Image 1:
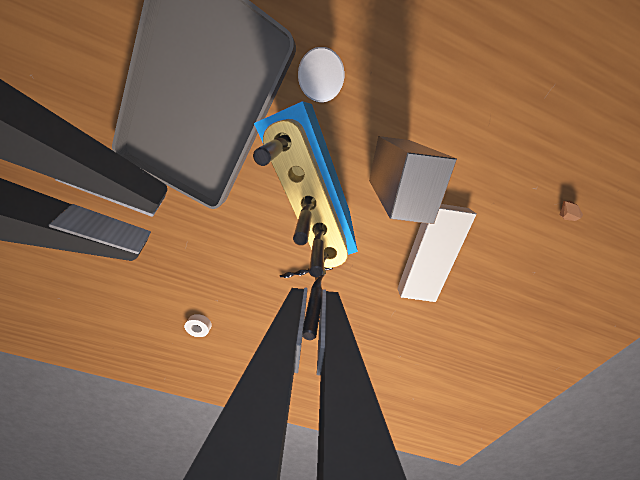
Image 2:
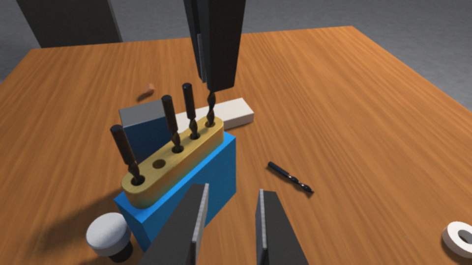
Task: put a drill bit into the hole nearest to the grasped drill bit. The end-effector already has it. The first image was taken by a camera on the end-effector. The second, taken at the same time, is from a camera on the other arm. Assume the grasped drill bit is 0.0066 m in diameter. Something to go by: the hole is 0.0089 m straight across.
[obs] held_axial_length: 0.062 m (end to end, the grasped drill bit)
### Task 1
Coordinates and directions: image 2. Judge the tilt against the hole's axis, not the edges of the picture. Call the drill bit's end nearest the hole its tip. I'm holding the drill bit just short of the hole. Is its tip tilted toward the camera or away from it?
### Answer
Away from the camera.

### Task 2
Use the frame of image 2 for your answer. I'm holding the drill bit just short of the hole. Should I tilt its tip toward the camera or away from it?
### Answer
Toward the camera.

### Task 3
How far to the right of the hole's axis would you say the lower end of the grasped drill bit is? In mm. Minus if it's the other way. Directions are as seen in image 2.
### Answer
0

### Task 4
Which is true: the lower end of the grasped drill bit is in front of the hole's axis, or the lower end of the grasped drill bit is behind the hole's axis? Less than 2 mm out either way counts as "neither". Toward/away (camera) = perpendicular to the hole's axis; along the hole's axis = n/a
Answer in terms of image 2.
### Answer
In front

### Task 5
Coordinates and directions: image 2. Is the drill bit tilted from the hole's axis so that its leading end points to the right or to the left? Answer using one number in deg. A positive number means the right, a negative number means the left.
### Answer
-6
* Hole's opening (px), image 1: [329, 253]
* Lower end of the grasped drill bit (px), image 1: [323, 253]
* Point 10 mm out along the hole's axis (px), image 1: [329, 261]
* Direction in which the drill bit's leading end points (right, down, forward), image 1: [0.12, -0.53, 0.84]
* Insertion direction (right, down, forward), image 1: [0.03, -0.46, 0.89]
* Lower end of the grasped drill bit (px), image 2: [209, 124]
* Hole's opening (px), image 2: [209, 123]
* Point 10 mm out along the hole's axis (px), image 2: [208, 114]
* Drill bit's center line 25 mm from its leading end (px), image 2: [211, 99]
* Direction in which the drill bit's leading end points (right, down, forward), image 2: [-0.12, 0.71, 0.69]
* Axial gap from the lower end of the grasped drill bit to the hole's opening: 3 mm
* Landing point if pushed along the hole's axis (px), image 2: [210, 127]
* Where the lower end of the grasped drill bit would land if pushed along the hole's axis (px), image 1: [324, 251]

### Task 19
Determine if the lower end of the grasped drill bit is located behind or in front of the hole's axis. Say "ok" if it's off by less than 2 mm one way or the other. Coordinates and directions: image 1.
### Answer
ok

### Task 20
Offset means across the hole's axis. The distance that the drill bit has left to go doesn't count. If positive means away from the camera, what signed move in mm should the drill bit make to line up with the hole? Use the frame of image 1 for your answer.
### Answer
+1 mm
